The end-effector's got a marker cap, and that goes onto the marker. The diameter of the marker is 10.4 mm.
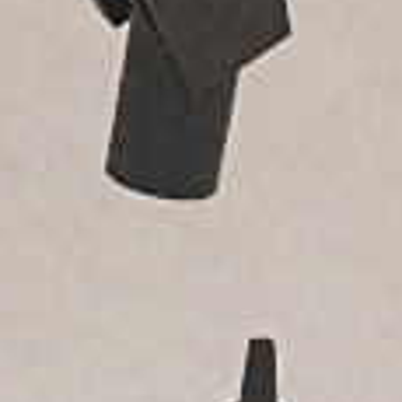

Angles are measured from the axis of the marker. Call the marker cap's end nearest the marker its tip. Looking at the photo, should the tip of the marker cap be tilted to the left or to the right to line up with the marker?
To the right.
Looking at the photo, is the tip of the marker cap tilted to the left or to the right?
To the left.
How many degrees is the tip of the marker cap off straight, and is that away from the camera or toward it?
10°, toward the camera
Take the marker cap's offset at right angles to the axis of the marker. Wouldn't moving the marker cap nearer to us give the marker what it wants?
Yes
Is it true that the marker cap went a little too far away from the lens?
Yes
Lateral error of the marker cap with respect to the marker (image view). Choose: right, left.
Left
